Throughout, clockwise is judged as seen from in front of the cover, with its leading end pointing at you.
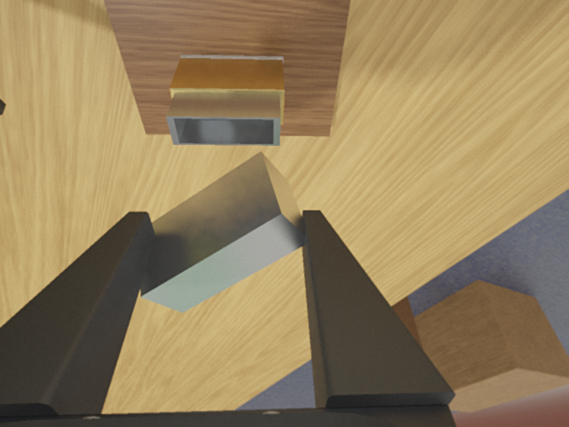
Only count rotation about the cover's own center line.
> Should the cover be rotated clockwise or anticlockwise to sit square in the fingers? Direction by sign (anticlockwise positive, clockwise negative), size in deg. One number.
+31
